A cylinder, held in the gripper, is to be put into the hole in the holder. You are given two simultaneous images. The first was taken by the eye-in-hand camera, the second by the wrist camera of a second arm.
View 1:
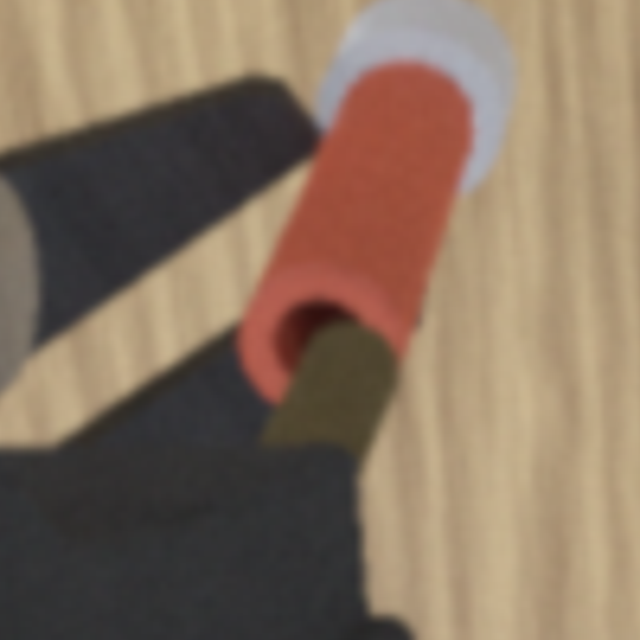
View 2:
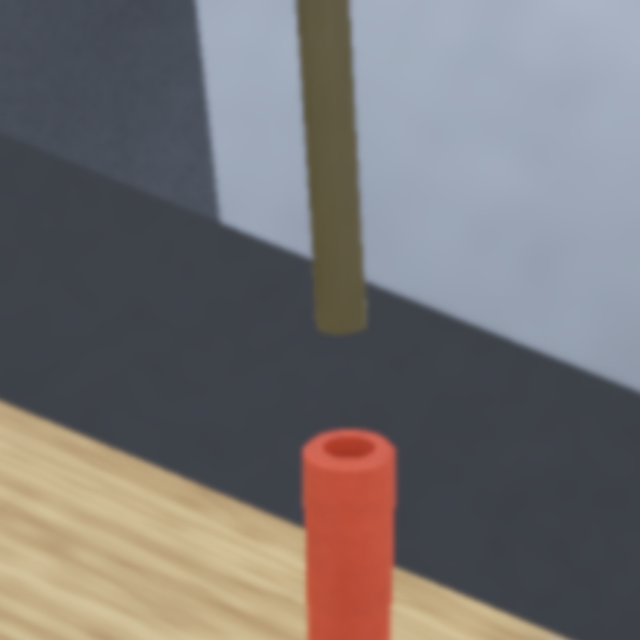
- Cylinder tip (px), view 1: (352, 368)
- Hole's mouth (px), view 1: (321, 344)
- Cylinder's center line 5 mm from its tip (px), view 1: (335, 405)
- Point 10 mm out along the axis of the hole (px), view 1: (288, 426)
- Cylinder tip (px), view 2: (341, 325)
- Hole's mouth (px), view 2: (349, 447)
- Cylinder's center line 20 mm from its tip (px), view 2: (328, 93)
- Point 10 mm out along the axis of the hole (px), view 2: (349, 340)
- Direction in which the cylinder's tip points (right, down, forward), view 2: [0.05, 0.90, 0.44]
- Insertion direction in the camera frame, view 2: [0.00, 0.89, 0.46]
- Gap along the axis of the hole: 9.9 mm
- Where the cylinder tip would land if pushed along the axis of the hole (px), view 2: (342, 428)
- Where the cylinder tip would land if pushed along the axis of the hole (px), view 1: (380, 290)
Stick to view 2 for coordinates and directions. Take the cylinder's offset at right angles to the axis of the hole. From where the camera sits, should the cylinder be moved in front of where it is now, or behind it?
in front
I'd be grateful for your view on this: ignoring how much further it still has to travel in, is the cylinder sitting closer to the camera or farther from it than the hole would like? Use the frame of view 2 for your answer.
farther
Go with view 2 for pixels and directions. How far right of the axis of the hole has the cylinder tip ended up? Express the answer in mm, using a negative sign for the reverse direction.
-0.6
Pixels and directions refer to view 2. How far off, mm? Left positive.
0.6 mm
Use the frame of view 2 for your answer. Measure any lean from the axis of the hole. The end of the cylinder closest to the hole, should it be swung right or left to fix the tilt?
It should be swung left.
